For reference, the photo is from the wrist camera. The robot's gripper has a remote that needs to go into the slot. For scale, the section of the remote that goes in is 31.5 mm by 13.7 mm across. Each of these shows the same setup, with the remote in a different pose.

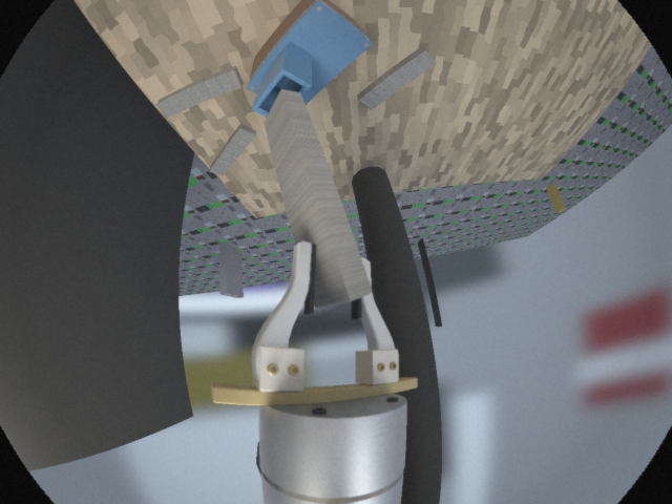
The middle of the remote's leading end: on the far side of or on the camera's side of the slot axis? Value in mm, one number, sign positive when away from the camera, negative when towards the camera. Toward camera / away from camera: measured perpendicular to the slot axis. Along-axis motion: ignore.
-3.6
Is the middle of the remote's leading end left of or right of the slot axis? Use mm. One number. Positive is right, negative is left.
2.0
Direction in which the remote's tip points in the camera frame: [-0.31, -0.94, 0.16]

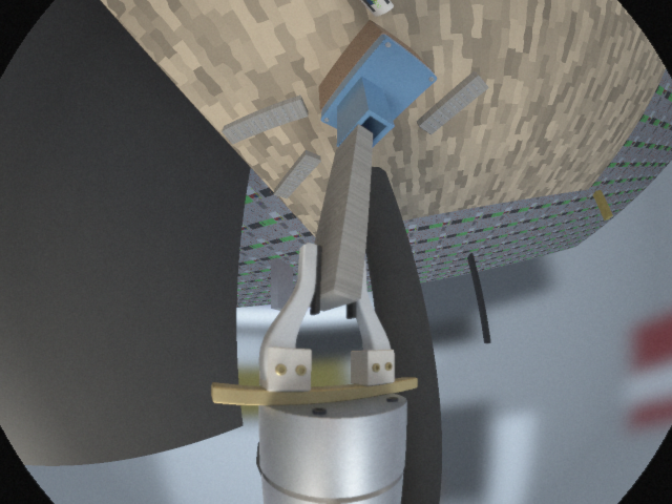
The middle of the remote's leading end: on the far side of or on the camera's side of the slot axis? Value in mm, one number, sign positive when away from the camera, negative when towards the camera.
2.4
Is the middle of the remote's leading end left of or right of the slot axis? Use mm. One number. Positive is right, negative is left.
-9.1
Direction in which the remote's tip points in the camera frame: [0.14, -0.86, 0.49]

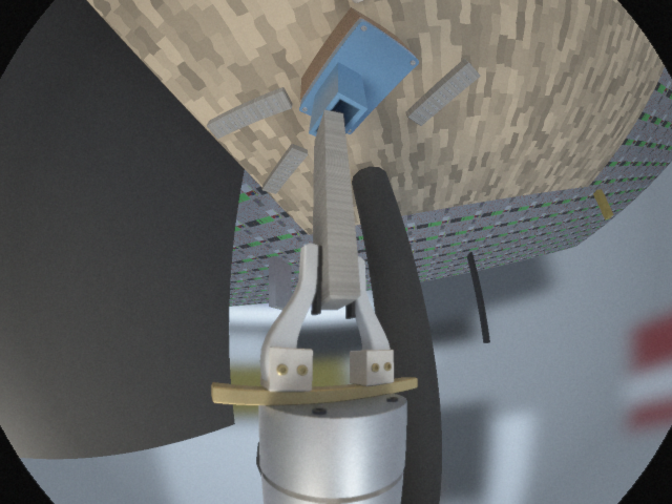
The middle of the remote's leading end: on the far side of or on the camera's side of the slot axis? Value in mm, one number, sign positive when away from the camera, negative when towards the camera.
5.2
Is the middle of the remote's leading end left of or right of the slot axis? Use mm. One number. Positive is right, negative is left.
-6.5
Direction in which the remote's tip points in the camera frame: [-0.04, -0.92, 0.39]

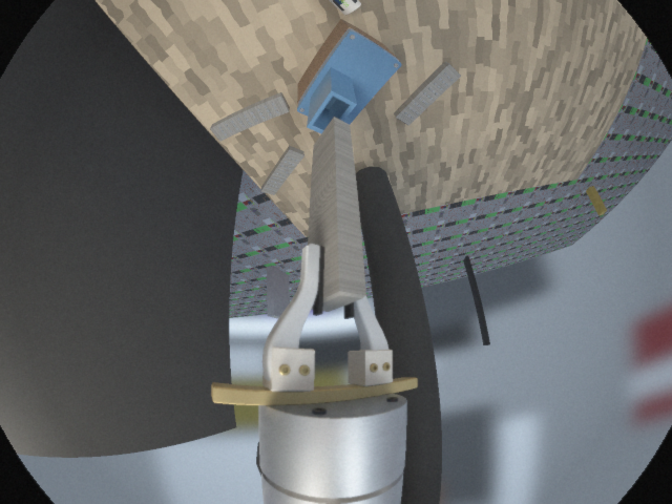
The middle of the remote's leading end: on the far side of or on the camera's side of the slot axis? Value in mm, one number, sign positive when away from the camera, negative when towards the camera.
0.2
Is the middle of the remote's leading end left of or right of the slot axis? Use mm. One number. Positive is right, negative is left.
-0.1
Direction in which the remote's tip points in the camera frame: [-0.02, -0.89, 0.46]
